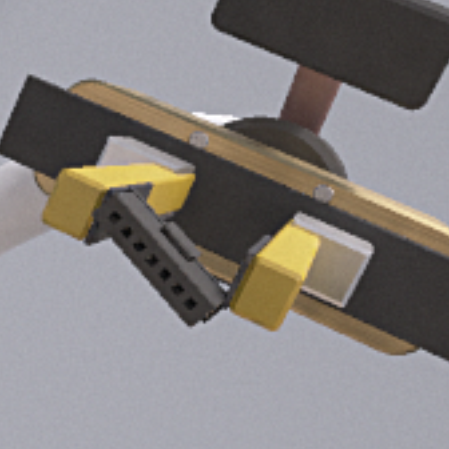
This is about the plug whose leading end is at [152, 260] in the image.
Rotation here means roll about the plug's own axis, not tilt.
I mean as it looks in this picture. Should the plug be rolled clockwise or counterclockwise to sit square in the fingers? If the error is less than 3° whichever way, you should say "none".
counterclockwise
